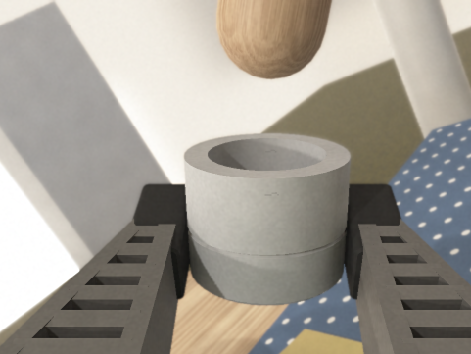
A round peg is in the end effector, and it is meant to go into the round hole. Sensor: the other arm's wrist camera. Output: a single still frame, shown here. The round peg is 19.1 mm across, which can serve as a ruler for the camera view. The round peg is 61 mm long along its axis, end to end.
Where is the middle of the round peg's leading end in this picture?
[262, 77]

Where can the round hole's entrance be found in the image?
[267, 152]

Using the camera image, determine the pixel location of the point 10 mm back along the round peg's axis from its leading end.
[272, 18]

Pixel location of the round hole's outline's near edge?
[267, 170]

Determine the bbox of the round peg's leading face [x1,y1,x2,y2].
[251, 75, 272, 79]

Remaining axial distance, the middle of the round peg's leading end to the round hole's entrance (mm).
13.4 mm

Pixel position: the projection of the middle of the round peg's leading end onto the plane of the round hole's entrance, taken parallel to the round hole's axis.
[262, 151]

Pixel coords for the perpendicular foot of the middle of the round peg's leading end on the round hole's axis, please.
[267, 78]

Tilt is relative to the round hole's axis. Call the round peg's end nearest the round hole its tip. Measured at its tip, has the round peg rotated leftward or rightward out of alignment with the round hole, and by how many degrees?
Leftward, 10°

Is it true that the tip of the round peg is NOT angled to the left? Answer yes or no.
no

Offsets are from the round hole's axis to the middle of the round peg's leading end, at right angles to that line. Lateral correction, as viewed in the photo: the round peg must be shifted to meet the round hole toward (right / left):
Right

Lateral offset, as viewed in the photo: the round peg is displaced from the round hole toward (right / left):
Left

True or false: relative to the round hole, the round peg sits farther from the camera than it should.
True

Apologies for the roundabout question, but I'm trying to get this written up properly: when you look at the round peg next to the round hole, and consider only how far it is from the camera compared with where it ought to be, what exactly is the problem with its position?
It's too far from the camera

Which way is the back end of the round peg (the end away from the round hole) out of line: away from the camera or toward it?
Away from the camera

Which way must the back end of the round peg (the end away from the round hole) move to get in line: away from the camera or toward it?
Toward it
